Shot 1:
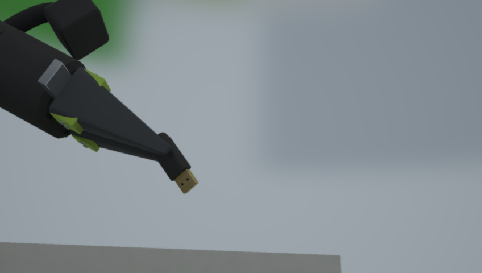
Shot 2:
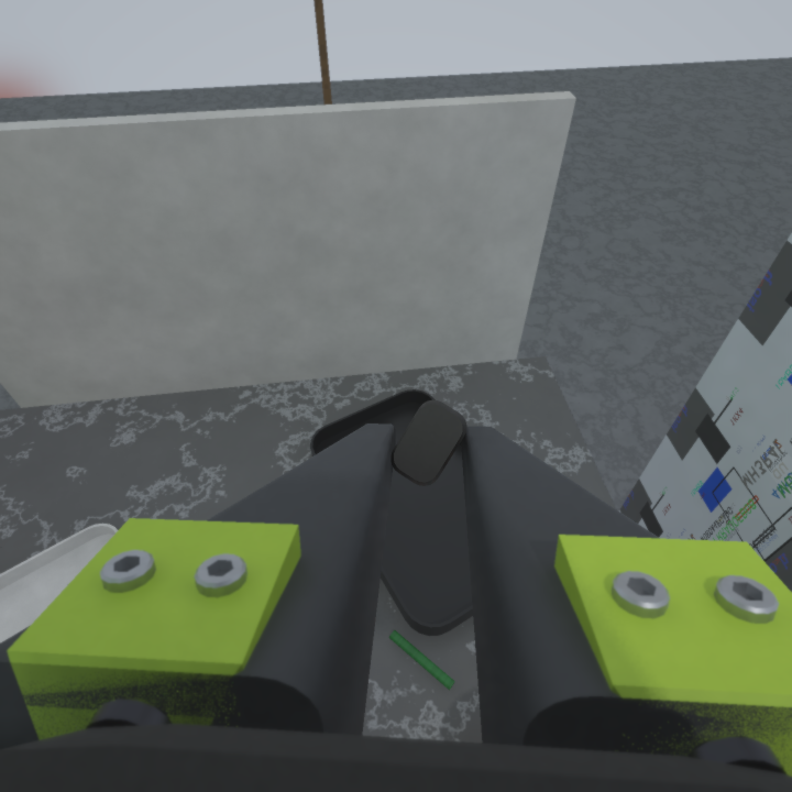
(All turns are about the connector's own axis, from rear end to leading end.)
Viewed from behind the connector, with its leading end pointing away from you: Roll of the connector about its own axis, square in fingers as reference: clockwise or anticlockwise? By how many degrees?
31 deg clockwise
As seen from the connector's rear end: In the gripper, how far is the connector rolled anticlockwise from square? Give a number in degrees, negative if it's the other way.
-31
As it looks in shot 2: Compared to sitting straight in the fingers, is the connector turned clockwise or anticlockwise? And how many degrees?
31 deg clockwise
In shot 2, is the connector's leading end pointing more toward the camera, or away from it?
away
